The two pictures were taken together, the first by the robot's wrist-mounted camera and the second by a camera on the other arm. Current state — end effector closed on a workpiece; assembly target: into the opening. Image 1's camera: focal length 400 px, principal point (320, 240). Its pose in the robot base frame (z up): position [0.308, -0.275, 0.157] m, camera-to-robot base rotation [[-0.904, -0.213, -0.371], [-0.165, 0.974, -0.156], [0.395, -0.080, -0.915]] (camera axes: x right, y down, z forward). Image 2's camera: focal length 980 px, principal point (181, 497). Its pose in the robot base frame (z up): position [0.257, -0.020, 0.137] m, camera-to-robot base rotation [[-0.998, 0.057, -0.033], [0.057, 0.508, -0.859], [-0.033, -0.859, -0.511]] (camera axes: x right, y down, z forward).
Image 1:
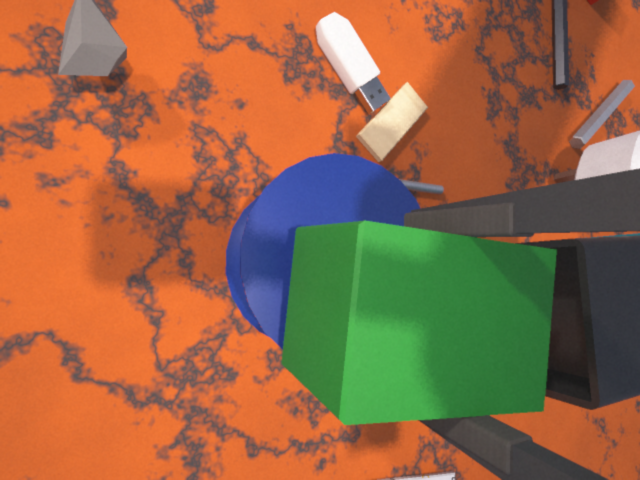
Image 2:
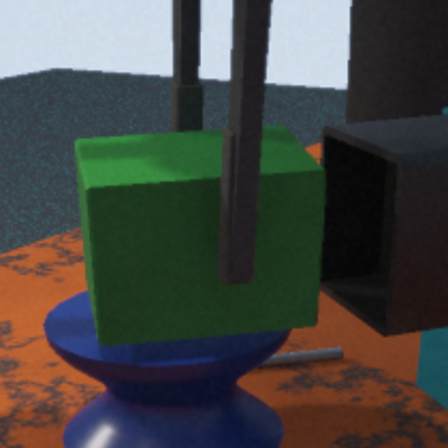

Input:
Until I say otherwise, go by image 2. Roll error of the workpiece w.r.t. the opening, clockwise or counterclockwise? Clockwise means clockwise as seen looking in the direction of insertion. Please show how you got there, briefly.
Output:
Across its leading end, its midline runs from (298, 292) to (305, 148)
Matched to the opening, that would run from (300, 294) to (303, 147)
So it's rolled about 5° clockwise
Answer: clockwise

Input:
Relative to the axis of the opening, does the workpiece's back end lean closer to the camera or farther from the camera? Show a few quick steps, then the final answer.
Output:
If it were straight, the workpiece would be seen about 67° from end-on
It's seen about 75° from end-on
Its back end leans 75 - 67 = 8° farther from the camera, so its leading end points closer to the camera
Answer: farther

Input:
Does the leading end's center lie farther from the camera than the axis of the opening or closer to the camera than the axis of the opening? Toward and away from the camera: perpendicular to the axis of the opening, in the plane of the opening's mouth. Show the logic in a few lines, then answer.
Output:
Image 2: leading end at (302, 223), opening at (354, 229)
Image 1: leading end at (490, 316), opening at (518, 316)
Let g be the gap along the axis, d the offset away from image 2's camera, and s the offset downward in image 2
s ≈ -3.1 mm
In image 2 it looks 13.6 mm out along the axis: 0.9 g + 0.44 d = 13.6
In image 1 it looks -1.2 mm across the axis (down is positive): -1.0 d + 0.08 s = -1.2
Solving: g = 14.6 mm, d = 1.0 mm
Answer: farther

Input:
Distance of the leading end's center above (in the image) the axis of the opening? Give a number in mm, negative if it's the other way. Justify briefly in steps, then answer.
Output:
Leading end at (302, 223), opening at (354, 229)
Gap along the axis ≈ 14.7 mm
Pushed straight in, it lands at (352, 217)
Its miss has a component of 11.9 px up in the image
Scale that way ≈ 3.81 px/mm
Offset = 11.9 / 3.81 = 3.1 mm
Answer: +3.1

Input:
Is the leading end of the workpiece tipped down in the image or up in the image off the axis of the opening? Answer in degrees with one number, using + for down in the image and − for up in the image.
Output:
+2

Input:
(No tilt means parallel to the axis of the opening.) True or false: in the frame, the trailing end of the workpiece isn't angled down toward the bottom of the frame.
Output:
True

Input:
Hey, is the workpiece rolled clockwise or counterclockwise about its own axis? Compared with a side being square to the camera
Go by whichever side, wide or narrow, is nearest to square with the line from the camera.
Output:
clockwise
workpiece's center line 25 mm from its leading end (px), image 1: (422, 312)
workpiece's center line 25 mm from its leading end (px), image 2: (210, 231)
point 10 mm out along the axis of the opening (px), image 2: (320, 233)
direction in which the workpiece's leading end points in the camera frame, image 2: [0.99, -0.11, 0.11]
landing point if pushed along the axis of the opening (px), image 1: (525, 311)

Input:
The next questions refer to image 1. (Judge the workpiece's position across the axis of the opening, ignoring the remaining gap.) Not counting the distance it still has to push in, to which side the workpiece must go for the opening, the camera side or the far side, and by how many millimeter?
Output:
To the far side, 3.0 mm.

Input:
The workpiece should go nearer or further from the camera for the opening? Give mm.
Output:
Further, 3.0 mm.
